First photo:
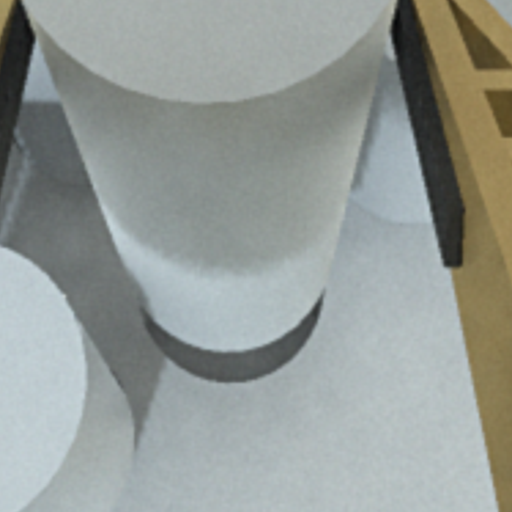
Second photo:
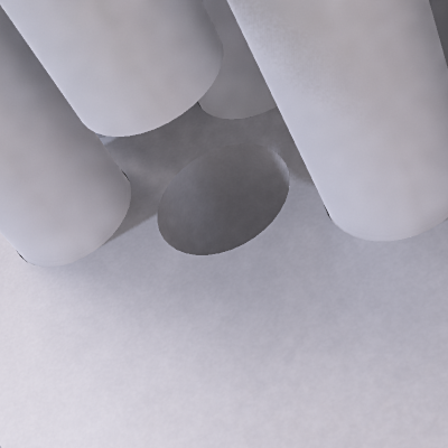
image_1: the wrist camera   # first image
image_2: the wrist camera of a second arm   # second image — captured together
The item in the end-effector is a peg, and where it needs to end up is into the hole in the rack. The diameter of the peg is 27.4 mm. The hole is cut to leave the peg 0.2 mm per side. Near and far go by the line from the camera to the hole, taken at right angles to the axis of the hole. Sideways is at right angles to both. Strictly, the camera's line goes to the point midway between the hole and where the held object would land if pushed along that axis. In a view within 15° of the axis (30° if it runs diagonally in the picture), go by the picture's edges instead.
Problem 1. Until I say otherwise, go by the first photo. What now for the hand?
It's lined up and straight, so guide it straight in.
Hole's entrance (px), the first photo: x=230, y=279
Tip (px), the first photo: x=227, y=236
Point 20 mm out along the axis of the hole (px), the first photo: x=228, y=254
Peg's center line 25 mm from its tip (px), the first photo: x=225, y=192
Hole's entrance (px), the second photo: x=222, y=197
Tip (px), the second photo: x=148, y=76
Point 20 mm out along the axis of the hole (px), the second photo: x=179, y=126
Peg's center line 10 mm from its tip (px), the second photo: x=121, y=31
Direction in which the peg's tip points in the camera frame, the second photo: [0.36, 0.55, 0.75]
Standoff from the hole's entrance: 32.6 mm
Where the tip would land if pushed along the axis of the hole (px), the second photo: x=221, y=197
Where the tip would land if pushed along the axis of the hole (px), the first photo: x=230, y=280
